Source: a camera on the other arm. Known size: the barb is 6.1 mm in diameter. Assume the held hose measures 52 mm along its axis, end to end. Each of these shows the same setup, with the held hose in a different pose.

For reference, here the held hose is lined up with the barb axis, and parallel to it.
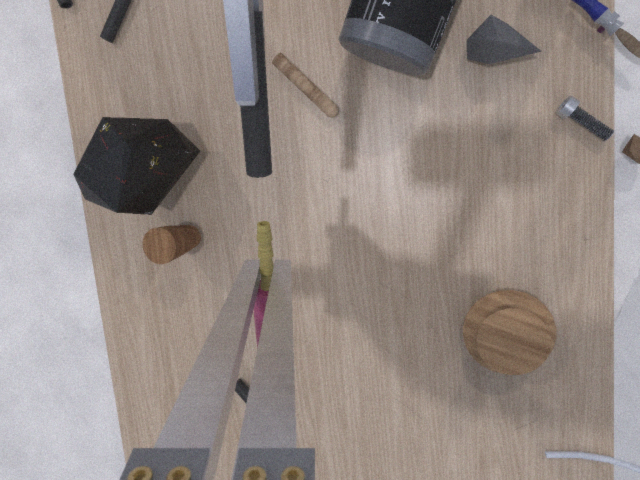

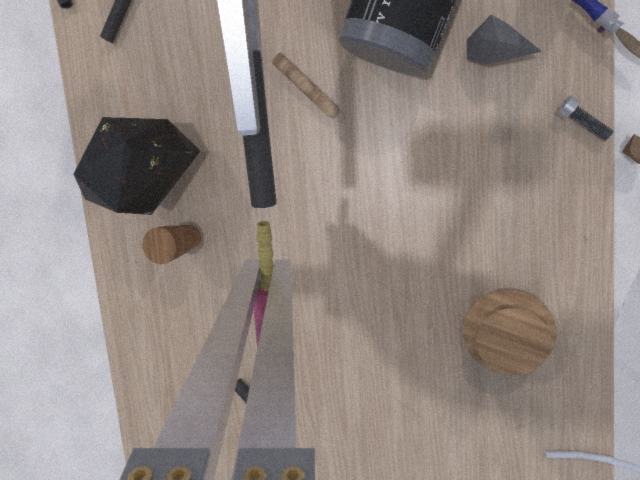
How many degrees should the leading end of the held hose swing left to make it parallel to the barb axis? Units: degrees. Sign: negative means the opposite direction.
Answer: 2
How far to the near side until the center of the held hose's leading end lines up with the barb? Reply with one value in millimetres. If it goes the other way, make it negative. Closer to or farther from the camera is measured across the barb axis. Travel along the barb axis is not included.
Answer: -3.1
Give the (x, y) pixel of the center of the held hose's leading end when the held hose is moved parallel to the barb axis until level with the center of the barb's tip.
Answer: (265, 227)
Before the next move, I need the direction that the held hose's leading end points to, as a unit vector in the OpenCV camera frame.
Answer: [0.07, 0.95, 0.31]

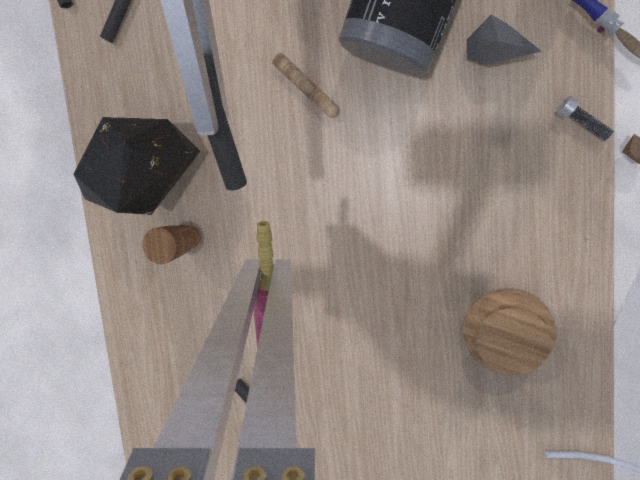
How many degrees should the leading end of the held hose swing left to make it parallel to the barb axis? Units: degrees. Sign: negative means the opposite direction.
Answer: 11
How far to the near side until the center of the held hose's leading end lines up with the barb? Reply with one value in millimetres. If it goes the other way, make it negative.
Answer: 25.6
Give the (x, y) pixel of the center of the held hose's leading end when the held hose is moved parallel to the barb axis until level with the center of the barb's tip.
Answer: (238, 198)
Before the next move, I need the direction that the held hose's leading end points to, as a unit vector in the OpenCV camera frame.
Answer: [0.19, 0.80, 0.56]

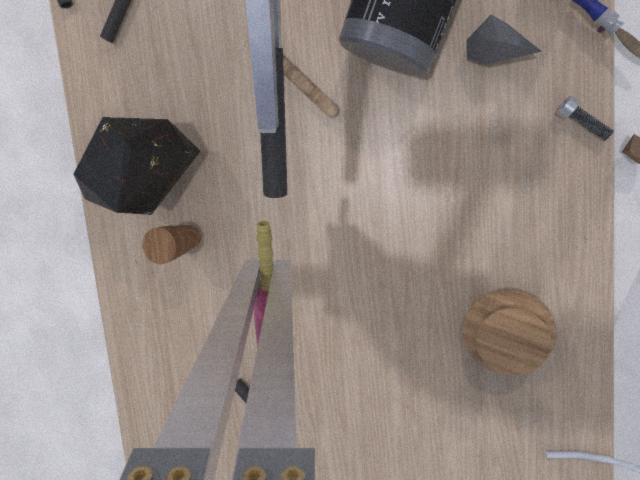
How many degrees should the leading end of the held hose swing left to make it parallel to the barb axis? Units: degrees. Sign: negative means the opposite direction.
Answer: -1
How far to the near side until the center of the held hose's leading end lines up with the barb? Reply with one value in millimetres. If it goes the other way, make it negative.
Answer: 6.7
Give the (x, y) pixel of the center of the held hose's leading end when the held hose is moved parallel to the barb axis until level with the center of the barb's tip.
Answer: (276, 215)
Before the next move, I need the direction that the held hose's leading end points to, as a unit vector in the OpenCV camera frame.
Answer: [0.00, 0.92, 0.39]

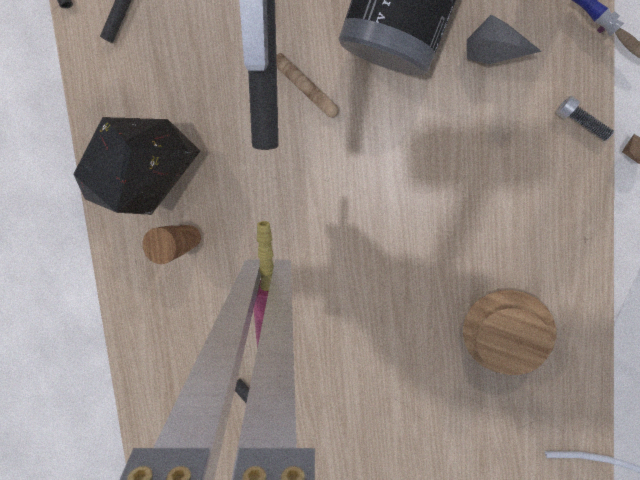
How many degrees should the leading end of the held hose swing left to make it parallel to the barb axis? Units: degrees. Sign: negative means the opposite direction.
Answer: -2
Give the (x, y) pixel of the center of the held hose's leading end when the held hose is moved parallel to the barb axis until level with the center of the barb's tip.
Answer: (270, 223)
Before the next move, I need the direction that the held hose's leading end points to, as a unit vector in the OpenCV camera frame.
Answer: [-0.02, 0.89, 0.45]

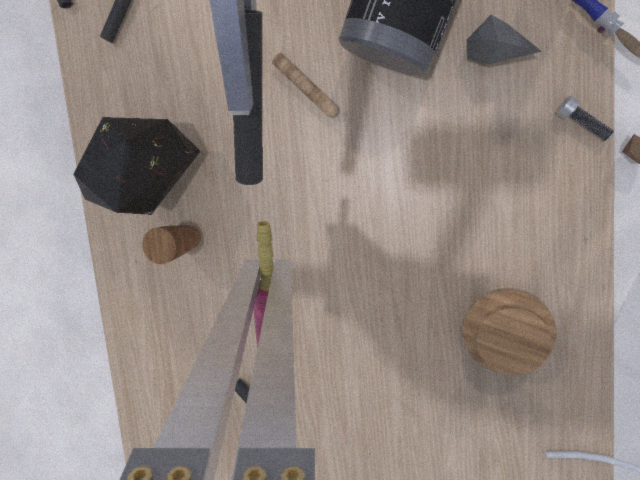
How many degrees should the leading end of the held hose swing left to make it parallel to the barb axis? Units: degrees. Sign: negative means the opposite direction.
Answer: -4
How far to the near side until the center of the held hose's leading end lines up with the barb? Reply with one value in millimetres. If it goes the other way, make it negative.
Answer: -7.6
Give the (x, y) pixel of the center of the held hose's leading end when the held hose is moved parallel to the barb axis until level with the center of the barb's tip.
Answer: (254, 233)
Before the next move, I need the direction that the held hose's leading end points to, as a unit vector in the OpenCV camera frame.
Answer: [-0.07, 0.84, 0.54]

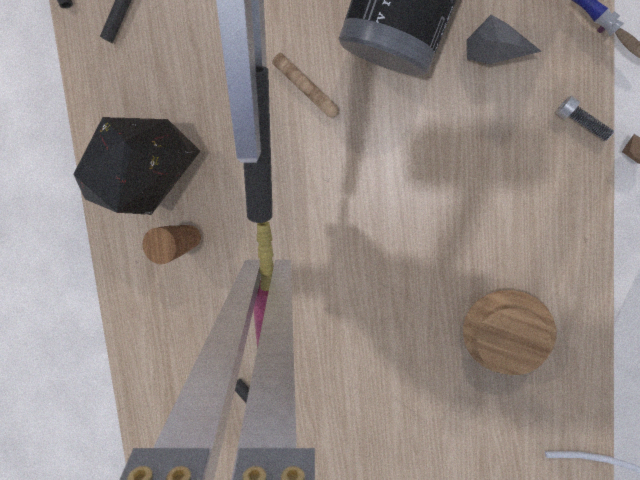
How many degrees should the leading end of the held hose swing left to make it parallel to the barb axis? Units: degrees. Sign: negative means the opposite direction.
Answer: -1
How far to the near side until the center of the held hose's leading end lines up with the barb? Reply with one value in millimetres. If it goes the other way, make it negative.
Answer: -5.7
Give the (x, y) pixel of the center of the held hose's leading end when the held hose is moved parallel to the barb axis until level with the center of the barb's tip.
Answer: (261, 230)
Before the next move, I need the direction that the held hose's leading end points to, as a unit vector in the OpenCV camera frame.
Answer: [-0.04, 0.80, 0.60]

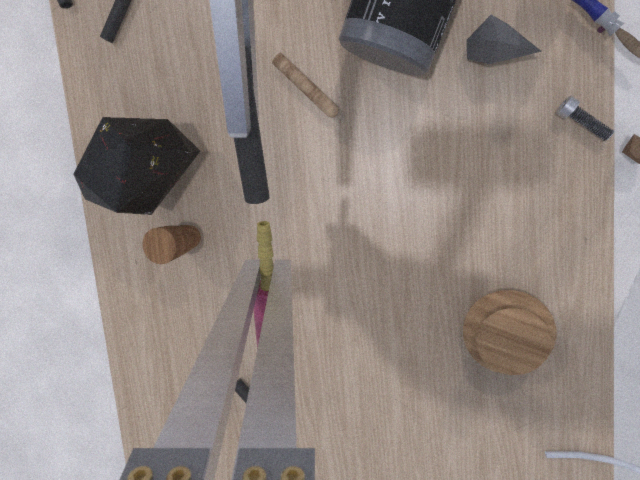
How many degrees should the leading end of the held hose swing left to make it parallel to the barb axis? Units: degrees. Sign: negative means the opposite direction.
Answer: 4
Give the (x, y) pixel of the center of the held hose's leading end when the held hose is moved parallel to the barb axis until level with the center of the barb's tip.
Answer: (259, 223)
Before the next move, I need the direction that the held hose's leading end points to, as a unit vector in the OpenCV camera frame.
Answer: [0.08, 0.87, 0.48]
